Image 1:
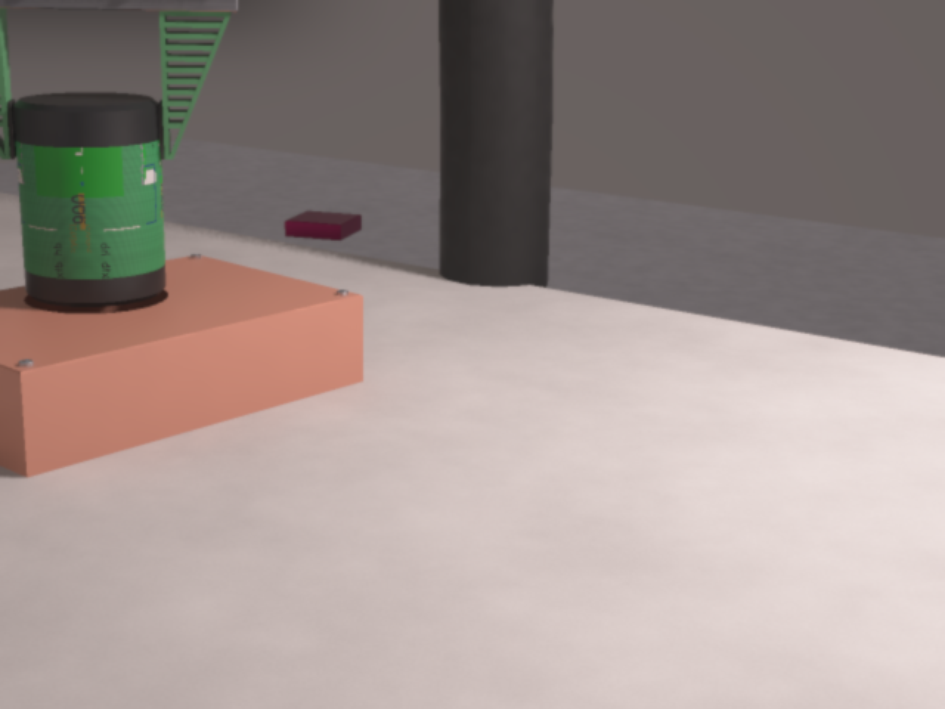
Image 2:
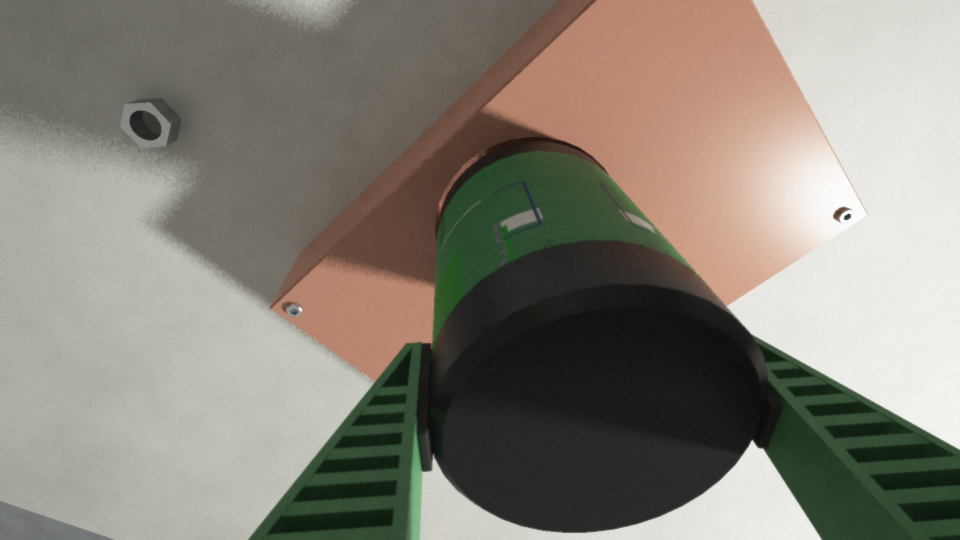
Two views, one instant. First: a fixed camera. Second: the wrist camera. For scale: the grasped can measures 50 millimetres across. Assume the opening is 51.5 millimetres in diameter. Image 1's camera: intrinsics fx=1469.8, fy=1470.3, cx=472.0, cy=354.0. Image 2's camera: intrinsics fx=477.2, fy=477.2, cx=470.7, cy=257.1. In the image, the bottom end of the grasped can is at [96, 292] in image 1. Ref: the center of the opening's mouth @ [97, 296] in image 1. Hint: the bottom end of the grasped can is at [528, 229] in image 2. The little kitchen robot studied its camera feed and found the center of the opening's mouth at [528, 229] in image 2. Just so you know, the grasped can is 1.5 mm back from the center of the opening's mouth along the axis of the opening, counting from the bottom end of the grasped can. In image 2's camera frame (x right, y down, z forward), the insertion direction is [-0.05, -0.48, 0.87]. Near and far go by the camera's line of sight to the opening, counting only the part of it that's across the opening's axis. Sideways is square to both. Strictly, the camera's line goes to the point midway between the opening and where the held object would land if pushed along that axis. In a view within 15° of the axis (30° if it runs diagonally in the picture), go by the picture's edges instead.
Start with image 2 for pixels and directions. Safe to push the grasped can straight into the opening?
Yes. It's lined up and straight, so guide it straight in.
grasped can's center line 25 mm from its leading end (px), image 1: [93, 225]
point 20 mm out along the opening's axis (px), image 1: [94, 243]
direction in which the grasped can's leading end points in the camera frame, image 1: [-0.02, 0.96, 0.27]
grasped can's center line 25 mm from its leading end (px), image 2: [545, 276]
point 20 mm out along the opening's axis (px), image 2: [540, 265]
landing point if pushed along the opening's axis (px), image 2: [528, 227]
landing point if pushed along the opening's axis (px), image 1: [97, 296]
